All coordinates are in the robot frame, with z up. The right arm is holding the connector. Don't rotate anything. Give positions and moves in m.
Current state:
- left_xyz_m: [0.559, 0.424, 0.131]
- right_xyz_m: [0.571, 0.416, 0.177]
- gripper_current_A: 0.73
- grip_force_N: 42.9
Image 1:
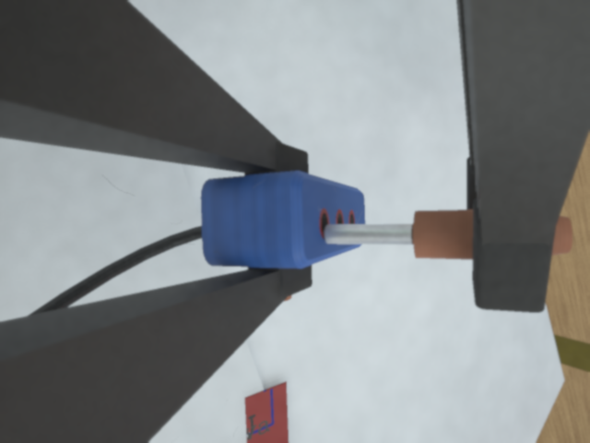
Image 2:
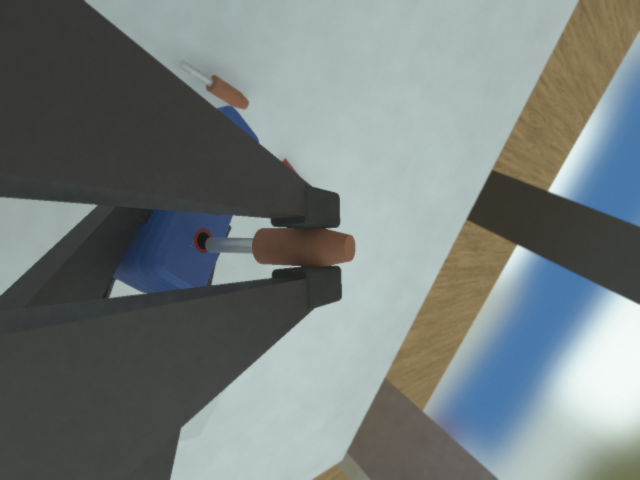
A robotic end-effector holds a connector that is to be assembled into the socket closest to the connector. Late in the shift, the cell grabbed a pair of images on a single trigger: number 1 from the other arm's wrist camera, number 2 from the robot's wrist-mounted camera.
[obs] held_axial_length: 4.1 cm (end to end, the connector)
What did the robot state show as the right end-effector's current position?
[0.571, 0.416, 0.177]
